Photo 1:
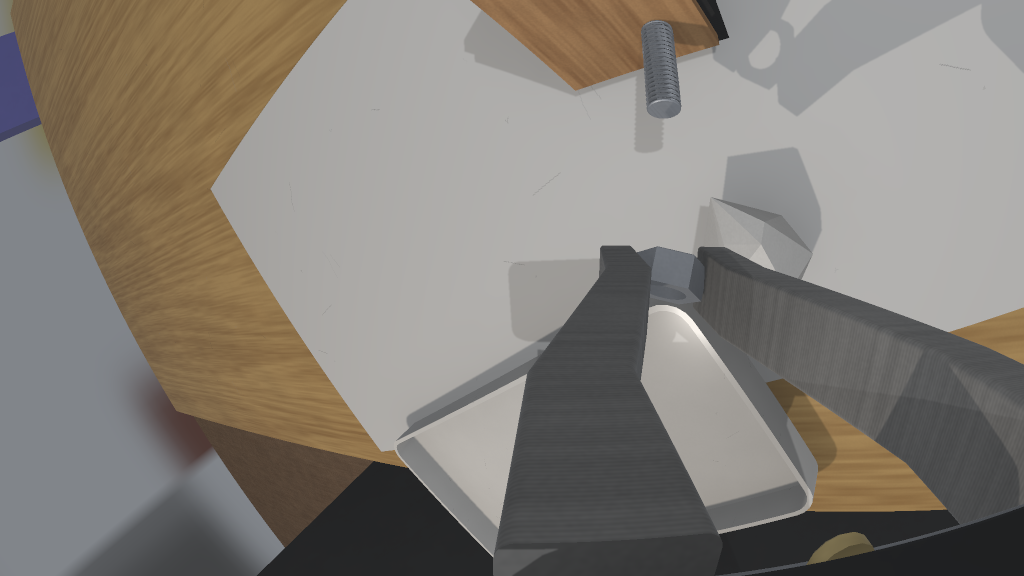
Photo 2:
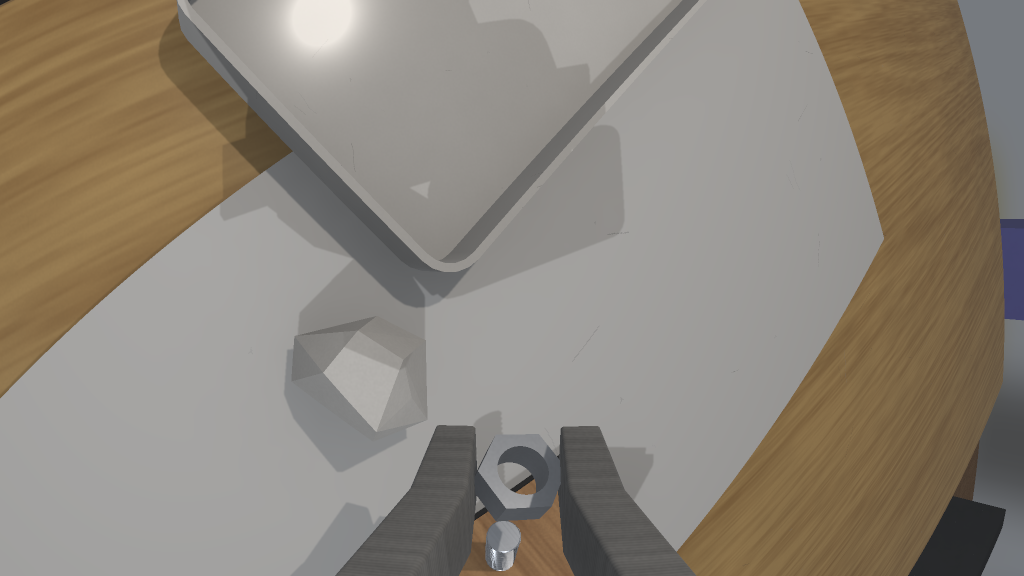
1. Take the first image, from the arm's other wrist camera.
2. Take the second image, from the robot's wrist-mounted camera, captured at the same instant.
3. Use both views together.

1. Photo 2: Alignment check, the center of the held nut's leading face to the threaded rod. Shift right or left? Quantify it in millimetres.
0.0 mm
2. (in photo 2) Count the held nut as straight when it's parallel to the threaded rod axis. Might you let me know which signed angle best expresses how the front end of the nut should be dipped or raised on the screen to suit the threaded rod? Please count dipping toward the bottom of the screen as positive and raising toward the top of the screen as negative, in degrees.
-3°
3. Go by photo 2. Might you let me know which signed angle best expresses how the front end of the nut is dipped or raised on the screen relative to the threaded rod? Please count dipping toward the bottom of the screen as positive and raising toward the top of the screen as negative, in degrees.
+3°
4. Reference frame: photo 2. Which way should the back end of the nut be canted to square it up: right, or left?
It should be canted left.
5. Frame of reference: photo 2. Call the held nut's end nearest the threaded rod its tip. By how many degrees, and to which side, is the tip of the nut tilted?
12° to the left
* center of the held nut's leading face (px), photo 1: (671, 260)
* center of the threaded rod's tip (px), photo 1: (664, 110)
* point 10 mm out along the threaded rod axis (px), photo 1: (666, 140)
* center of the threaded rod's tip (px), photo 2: (503, 536)
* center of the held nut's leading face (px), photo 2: (512, 485)
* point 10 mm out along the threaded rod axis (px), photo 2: (505, 527)
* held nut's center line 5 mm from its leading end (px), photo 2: (518, 476)
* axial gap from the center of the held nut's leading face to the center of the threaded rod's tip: 44.0 mm
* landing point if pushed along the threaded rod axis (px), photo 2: (503, 535)
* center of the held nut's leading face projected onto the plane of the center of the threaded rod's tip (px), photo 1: (664, 110)
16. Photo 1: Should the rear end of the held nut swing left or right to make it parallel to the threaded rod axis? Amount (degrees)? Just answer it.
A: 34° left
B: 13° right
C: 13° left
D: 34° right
B
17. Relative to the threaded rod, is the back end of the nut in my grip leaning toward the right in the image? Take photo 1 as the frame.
No
